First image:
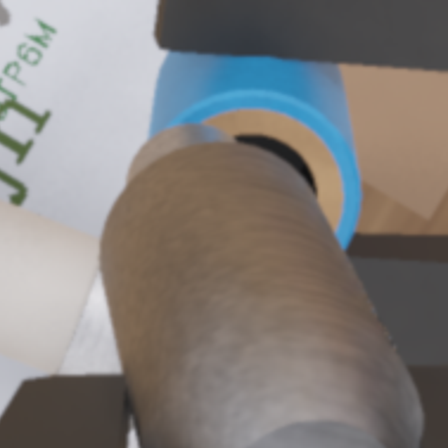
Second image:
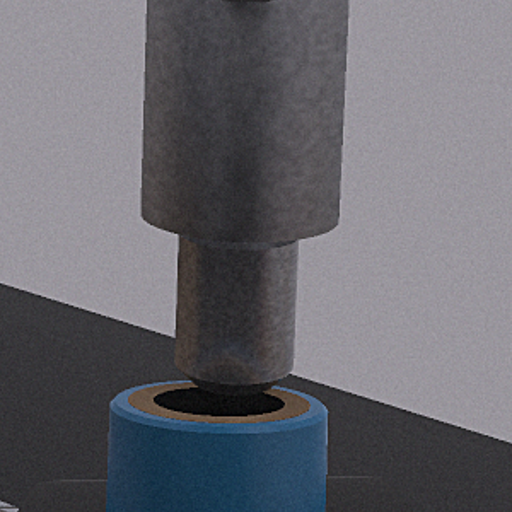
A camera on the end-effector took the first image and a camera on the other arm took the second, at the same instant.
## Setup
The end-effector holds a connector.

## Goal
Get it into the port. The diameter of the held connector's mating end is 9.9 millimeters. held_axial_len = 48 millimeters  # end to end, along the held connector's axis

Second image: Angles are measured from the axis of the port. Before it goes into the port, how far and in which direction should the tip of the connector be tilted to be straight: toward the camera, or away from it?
10° toward the camera

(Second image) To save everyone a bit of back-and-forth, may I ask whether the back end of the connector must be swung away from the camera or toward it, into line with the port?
Away

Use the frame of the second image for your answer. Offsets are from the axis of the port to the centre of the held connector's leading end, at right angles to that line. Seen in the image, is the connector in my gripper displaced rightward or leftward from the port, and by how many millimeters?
Rightward, 1.1 mm

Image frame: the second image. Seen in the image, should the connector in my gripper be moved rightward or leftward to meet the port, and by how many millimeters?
Leftward, 1.1 mm

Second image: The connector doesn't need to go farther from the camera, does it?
No, it doesn't.

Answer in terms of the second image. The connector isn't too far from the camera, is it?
Yes, it is.

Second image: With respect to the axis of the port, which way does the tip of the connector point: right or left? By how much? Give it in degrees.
0°

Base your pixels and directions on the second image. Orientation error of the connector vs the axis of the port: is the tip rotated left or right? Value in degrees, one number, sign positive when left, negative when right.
0

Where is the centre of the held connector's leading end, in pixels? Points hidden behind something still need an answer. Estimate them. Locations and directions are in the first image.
[186, 177]

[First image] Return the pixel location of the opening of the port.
[250, 197]

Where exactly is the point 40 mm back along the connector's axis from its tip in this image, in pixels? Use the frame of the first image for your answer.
[281, 434]

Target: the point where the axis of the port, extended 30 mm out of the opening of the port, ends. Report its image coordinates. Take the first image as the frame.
[252, 372]

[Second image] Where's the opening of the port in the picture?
[218, 401]

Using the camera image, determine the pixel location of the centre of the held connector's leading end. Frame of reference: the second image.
[233, 379]

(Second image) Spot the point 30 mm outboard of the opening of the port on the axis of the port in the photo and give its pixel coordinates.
[231, 24]

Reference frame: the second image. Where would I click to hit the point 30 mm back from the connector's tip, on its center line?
[246, 21]

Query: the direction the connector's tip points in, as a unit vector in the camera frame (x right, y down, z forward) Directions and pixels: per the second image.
[-0.03, 0.99, 0.12]

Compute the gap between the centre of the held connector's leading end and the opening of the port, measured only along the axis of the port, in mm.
0.7 mm

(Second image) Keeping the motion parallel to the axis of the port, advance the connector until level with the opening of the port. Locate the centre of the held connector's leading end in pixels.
[232, 388]

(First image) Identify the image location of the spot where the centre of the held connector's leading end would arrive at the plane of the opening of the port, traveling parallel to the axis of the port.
[187, 174]

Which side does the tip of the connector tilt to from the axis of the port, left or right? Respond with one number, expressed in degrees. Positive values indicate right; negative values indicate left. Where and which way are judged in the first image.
-9

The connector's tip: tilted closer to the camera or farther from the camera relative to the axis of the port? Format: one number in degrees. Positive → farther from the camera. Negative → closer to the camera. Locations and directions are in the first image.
-1

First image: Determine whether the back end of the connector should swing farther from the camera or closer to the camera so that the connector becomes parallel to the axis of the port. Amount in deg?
closer, 1°
